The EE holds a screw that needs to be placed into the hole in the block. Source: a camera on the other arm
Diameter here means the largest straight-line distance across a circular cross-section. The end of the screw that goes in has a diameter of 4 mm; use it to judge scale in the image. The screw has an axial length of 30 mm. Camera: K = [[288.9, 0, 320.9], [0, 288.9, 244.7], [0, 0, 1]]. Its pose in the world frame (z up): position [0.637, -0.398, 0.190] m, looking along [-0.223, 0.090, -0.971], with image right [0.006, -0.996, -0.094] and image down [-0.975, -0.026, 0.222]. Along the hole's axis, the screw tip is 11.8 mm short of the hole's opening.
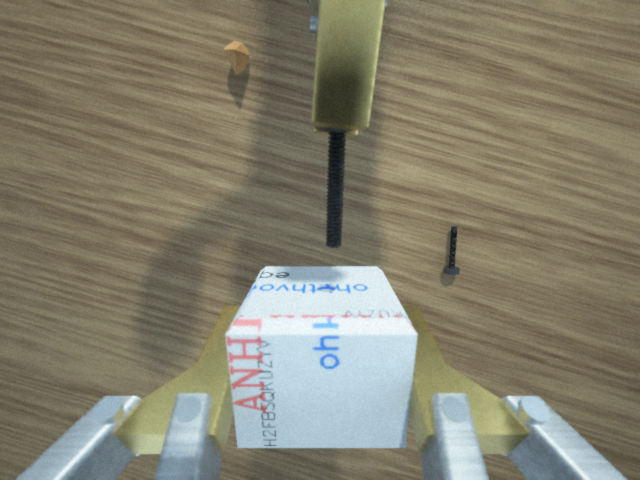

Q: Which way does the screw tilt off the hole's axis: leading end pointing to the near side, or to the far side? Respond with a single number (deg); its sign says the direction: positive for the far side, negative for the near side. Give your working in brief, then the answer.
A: If it were straight, the screw would be seen about 74° from end-on
It's seen about 63° from end-on
Its tail end leans 74 - 63 = 11° to the near side, so its leading end points to the far side
So: 11
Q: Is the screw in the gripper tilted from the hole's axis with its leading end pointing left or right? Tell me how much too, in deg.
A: Left, 1°
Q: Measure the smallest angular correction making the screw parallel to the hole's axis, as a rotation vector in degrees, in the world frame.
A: [0, 11, 2]
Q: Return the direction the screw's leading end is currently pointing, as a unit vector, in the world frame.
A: [-0.97, 0.03, -0.25]
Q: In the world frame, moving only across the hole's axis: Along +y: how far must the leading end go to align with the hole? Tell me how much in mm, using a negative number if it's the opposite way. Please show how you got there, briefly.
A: Move right ≈ -1.7 mm, along [0.00, -1.00, -0.06]
Move to the far side ≈ -0.1 mm, along [0.06, 0.06, -1.00]
y: -1.7 × -1.0 + -0.1 × 0.06 = 1.7 mm
So: 1.7
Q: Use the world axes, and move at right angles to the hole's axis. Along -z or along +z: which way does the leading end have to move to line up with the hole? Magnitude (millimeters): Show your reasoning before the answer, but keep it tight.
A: Move right ≈ -1.7 mm, along [0.00, -1.00, -0.06]
Move to the far side ≈ -0.1 mm, along [0.06, 0.06, -1.00]
z: -1.7 × -0.06 + -0.1 × -1.0 = 0.2 mm
So: +z, 0.2 mm
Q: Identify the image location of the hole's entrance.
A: (326, 288)
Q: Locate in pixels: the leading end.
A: (333, 244)
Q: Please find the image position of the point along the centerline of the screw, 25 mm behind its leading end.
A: (337, 139)
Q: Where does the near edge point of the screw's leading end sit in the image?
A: (333, 248)
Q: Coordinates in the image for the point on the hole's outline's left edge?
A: (316, 287)
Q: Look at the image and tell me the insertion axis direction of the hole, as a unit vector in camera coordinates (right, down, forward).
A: [0.00, 0.96, 0.28]
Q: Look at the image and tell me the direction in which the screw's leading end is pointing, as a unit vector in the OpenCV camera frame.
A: [-0.01, 0.89, 0.46]
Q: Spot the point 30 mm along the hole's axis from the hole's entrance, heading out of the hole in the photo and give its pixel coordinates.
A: (327, 169)
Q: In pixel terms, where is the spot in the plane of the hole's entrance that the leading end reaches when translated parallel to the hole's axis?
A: (333, 288)
